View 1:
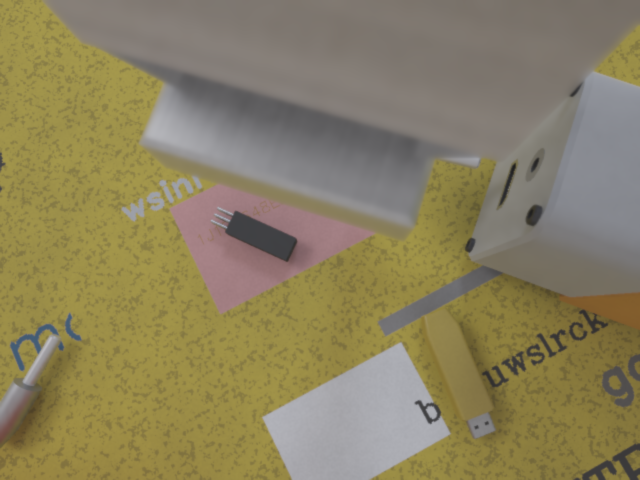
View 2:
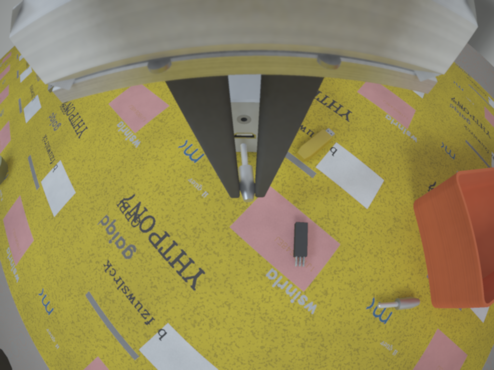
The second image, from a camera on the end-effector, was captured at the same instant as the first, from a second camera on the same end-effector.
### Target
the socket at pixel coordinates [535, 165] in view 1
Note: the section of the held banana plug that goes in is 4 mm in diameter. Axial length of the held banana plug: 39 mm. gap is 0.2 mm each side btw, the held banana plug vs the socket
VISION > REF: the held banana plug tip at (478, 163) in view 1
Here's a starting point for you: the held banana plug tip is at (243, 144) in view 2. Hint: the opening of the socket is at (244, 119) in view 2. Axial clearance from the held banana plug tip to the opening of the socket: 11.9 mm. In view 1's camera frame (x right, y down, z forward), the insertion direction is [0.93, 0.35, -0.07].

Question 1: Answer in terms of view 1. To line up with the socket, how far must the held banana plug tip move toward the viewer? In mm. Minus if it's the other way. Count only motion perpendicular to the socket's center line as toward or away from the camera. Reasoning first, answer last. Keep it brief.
View 1: tip at (478, 163), socket at (535, 165)
View 2: tip at (243, 144), socket at (244, 119)
Let g be the gap along the axis, d the offset away from view 1's camera, and s the offset downward in view 1
s ≈ 4.6 mm
In view 1 it looks 14.5 mm out along the axis: 0.96 g + 0.29 d = 14.5
In view 2 it looks 0.1 mm across the axis (right is positive): -0.38 d + 0.92 s = 0.1
Solving: g = 11.8 mm, d = 10.9 mm
So: 10.9

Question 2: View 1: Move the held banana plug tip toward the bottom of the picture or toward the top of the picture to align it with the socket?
Up

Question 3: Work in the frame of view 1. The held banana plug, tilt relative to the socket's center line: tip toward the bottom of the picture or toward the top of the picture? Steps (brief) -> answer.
Tip at (478, 163)
10 mm back along its center line: (445, 155)
If it were straight, that would be at (446, 151)
The difference has a component of 3.5 px toward the bottom of the picture
At about 3.47 px/mm, that's 3.5 / 3.47 = 1.0 mm
Its tail end leans asin(1.0 / 10) = 6° that way, so its tip points toward the top of the picture
So: Up

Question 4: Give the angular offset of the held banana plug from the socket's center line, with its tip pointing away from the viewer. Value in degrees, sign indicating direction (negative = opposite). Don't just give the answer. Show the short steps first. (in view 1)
If it were straight, the held banana plug would be seen about 79° from end-on
It's seen about 77° from end-on
Its tail end leans 79 - 77 = 2° toward the viewer, so its tip points away from the viewer
So: 2
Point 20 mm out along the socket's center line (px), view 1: (464, 140)
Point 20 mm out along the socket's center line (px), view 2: (243, 144)
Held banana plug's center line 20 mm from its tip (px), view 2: (245, 171)
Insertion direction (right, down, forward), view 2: [0.02, -0.92, 0.40]
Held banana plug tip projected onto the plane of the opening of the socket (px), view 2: (243, 130)
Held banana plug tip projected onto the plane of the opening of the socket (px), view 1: (517, 176)

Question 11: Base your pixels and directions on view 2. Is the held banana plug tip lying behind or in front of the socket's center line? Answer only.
Behind

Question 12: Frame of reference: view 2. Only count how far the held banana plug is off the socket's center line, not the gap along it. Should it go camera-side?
Yes.
